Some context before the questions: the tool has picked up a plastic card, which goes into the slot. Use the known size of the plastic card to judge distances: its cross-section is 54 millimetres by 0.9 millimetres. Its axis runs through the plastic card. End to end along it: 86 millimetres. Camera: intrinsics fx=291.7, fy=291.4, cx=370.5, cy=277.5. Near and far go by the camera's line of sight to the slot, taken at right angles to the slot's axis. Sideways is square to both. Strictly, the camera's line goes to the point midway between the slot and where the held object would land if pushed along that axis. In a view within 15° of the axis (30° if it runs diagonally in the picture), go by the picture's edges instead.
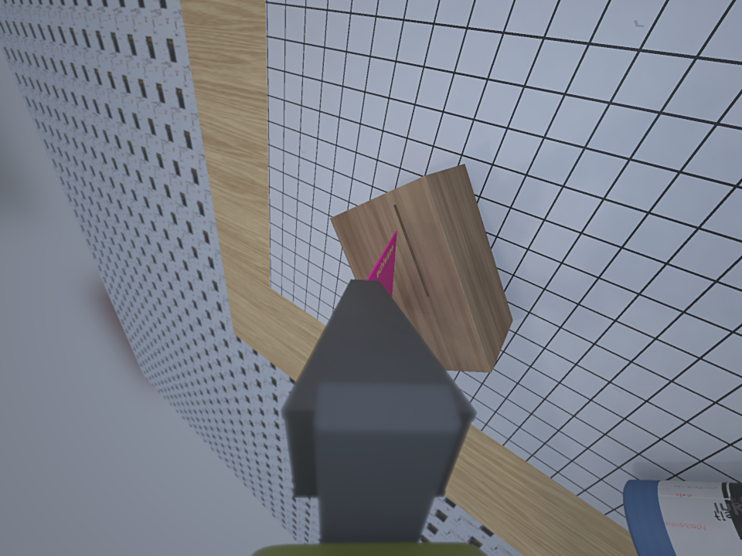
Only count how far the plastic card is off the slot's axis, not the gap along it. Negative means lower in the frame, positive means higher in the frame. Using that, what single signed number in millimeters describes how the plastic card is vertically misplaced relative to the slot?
-3.6 mm
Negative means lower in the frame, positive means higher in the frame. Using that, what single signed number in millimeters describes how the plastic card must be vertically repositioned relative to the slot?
+3.6 mm
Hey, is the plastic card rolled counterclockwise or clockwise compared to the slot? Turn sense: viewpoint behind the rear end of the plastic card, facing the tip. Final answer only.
Clockwise
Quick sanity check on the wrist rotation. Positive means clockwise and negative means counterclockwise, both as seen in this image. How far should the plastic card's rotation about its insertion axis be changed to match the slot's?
-31°
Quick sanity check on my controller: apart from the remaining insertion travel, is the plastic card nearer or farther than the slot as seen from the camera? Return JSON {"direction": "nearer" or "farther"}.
{"direction": "farther"}
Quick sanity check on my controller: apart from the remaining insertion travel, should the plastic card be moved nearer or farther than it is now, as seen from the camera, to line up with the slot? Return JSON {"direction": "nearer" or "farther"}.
{"direction": "nearer"}
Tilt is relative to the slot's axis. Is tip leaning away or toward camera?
away
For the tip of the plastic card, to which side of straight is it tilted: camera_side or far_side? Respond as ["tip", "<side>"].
["tip", "far_side"]
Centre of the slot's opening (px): [412, 252]
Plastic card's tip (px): [393, 273]
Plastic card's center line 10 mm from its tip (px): [388, 283]
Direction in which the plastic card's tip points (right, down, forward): [0.32, -0.55, 0.77]
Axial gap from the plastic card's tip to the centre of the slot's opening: 7.3 mm
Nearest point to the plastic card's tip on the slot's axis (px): [405, 256]
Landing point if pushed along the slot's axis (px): [399, 269]
